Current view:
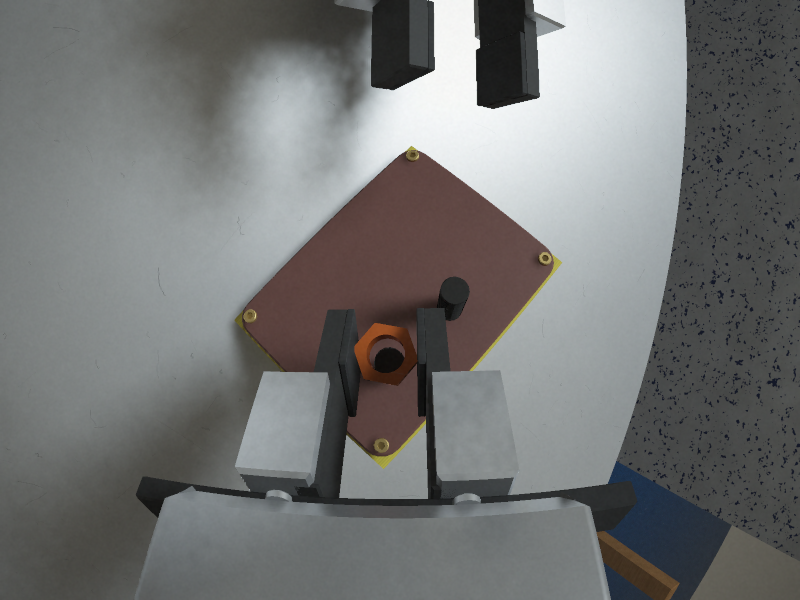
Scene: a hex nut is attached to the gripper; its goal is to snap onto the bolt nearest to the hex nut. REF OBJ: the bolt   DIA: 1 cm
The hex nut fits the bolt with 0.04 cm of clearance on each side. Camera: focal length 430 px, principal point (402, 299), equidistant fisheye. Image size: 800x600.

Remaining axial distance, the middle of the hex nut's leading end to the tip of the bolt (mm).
Unclear from nearly end-on: about 3 to 18 mm. A side view would help.
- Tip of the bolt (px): (389, 362)
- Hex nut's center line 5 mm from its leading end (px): (386, 354)
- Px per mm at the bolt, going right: 3.2
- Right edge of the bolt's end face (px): (404, 362)
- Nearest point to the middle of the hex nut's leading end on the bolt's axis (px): (387, 359)
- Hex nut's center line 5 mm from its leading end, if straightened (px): (386, 354)
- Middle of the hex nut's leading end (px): (387, 356)
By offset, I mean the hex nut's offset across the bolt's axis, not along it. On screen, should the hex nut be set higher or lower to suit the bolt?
lower
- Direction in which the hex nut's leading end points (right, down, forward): [0.03, 0.22, 0.97]
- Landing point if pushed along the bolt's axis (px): (389, 359)
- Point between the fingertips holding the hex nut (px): (387, 337)
